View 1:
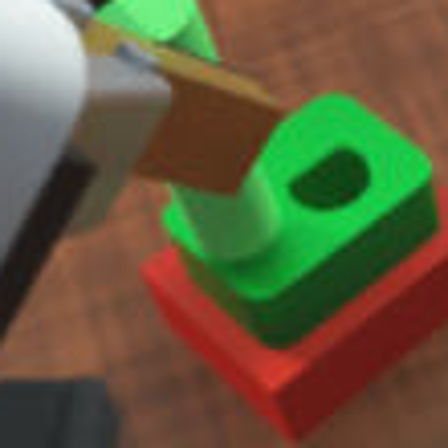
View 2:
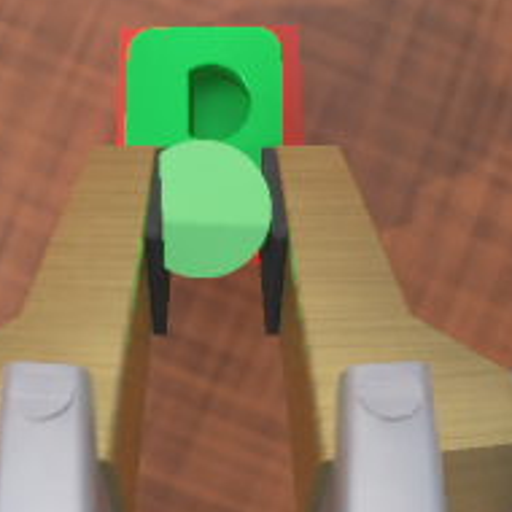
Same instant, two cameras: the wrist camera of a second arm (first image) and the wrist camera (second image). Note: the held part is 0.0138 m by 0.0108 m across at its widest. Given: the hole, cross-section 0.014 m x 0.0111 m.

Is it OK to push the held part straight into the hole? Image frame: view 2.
Not yet. Swing the held part's top 3 deg left and 3 deg up in the image, pivoting on its leading end. Roll it 2 deg clockwise, as seen from its top. Move the held part 18 mm up in the image. Then push it straight in.

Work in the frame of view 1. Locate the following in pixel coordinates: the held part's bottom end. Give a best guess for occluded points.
(236, 223)

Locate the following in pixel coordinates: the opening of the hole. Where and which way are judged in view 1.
(328, 176)

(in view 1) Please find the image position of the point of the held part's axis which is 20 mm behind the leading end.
(199, 141)

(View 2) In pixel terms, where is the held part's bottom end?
(207, 201)

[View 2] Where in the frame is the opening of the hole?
(210, 101)

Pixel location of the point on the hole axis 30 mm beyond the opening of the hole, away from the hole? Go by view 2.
(197, 58)

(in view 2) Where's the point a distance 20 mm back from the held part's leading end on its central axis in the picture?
(205, 203)

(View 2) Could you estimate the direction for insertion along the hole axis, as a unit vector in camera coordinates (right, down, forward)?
[0.05, 0.07, 1.00]

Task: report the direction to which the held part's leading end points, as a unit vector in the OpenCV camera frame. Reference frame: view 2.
[0.00, 0.01, 1.00]

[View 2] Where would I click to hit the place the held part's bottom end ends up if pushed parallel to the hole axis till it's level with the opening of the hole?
(209, 202)

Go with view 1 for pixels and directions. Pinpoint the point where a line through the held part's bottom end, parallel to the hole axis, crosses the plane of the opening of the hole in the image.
(242, 238)
